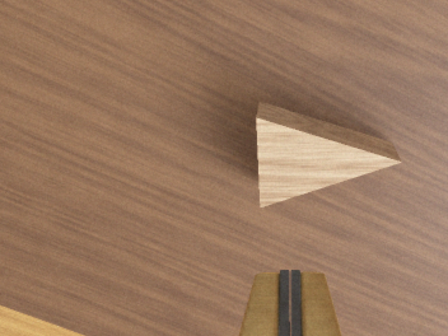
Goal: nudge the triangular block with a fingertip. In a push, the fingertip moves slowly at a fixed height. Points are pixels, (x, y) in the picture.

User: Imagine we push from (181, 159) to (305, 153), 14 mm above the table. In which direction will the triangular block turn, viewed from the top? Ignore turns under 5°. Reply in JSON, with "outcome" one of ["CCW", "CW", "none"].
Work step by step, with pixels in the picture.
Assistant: In the picture, it goes mostly right.
The center of mass is at (305, 153).
The push's line passes through the center of mass.
Pushing right, through the center of mass, slides it with almost no turn.
Answer: {"outcome": "none"}
